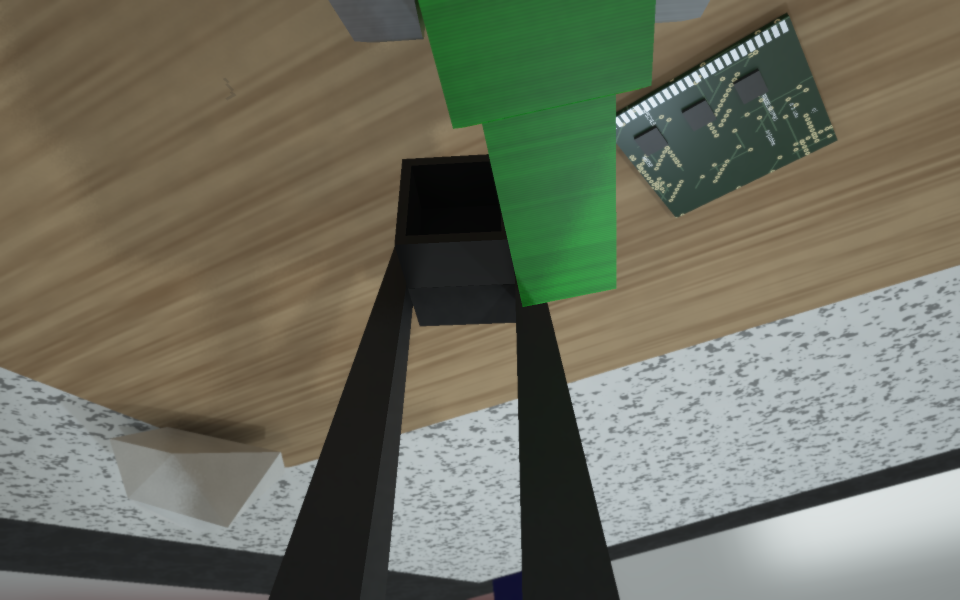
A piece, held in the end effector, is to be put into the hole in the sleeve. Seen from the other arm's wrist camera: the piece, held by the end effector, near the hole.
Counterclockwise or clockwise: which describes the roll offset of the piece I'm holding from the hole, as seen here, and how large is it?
Counterclockwise, 7°.
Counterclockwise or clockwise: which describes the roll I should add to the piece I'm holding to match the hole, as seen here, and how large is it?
Clockwise, 7°.
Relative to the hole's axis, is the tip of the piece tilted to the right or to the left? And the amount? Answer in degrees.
Right, 5°
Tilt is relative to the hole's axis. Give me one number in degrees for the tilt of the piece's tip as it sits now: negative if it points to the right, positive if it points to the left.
-5°
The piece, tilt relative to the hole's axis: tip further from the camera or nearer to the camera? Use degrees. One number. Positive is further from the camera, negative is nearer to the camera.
-1
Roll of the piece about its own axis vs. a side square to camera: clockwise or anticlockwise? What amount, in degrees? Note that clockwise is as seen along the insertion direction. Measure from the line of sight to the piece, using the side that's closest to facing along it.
Anticlockwise, 5°
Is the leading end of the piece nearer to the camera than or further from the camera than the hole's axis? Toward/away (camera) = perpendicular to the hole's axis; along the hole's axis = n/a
Nearer
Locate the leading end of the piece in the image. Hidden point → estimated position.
[560, 260]
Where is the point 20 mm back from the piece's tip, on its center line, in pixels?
[548, 165]
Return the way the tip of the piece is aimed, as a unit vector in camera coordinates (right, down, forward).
[0.17, 0.54, 0.82]
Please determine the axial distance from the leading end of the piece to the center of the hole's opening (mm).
1.6 mm
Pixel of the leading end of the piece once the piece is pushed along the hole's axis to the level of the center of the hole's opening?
[560, 267]
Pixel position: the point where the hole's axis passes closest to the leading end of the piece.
[453, 190]
